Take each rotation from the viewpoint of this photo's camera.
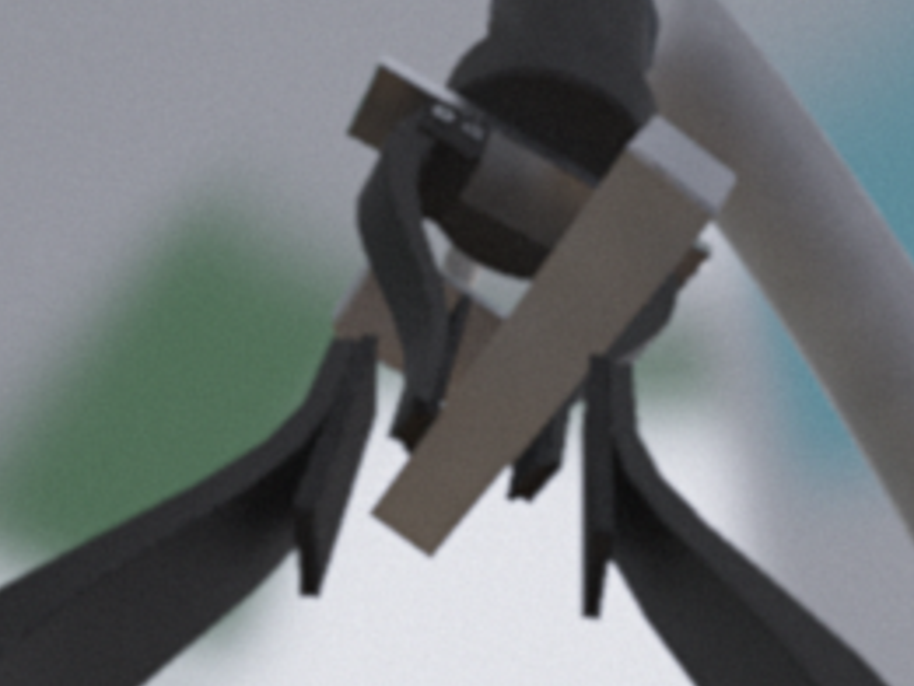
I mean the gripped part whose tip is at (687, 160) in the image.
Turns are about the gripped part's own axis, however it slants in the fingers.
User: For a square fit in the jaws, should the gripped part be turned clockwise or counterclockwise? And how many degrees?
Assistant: 16 degrees counterclockwise
